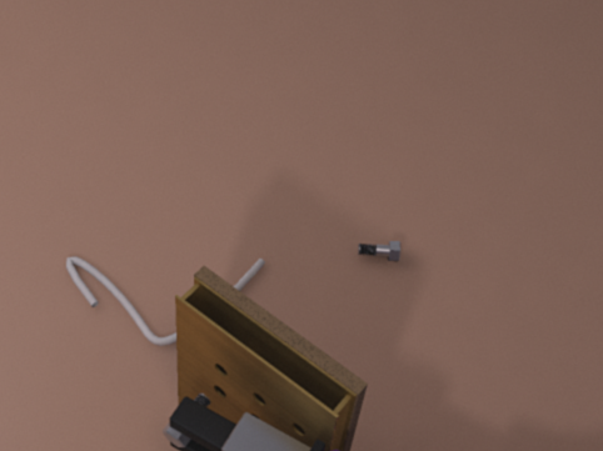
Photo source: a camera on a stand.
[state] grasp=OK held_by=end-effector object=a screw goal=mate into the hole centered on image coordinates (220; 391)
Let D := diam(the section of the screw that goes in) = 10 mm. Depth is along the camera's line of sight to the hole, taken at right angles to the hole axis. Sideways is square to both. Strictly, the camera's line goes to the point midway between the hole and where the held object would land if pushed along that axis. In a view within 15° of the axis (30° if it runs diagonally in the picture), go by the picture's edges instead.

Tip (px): [205, 397]
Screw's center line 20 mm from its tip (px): [186, 422]
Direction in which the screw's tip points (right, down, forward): [0.57, -0.67, 0.47]
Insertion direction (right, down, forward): [0.63, -0.57, 0.53]
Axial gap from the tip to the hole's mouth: 13.8 mm
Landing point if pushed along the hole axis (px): [219, 383]
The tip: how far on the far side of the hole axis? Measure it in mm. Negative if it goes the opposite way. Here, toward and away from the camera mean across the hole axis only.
-9.9
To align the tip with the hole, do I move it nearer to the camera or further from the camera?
Further
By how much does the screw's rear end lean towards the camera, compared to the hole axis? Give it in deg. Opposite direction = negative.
-5
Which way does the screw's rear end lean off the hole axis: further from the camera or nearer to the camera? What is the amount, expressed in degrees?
5 deg further
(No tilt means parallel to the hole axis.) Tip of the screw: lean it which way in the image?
Right
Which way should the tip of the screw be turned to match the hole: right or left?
Right
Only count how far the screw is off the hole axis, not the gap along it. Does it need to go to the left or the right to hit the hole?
right
